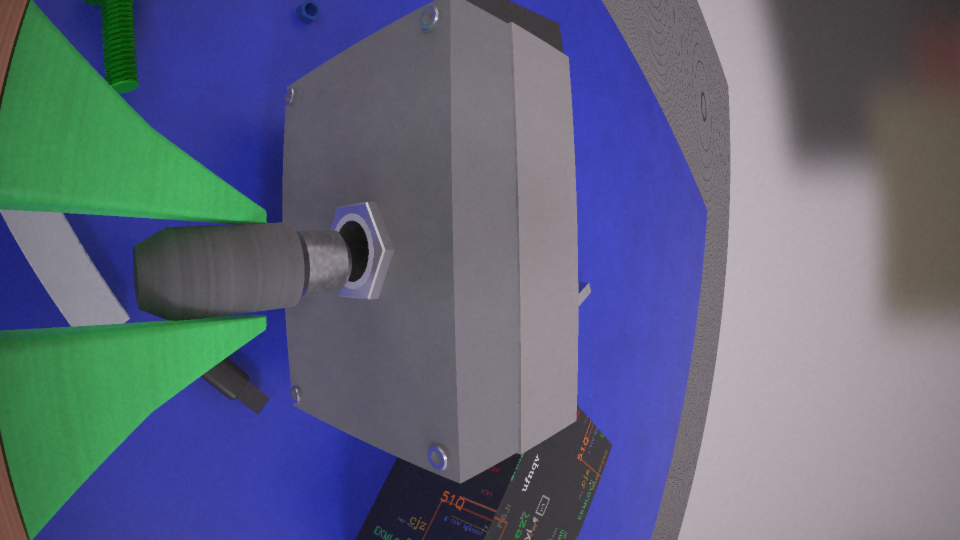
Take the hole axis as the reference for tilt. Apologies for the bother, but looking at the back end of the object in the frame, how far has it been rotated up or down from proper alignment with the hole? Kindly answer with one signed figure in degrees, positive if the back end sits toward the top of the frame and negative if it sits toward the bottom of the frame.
-2°
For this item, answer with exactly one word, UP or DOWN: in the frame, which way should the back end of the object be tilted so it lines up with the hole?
UP
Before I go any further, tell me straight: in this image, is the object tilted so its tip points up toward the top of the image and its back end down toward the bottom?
Yes
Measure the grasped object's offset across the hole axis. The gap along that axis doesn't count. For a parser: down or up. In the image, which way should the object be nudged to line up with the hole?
up
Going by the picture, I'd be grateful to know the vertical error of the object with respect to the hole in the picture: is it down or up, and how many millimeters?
Down, 2.2 mm
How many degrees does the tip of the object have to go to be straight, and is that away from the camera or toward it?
3°, away from the camera
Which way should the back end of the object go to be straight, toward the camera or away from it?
Toward the camera, by 3°.
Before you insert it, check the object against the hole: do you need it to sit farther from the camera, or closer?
Farther
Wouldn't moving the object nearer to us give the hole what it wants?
No
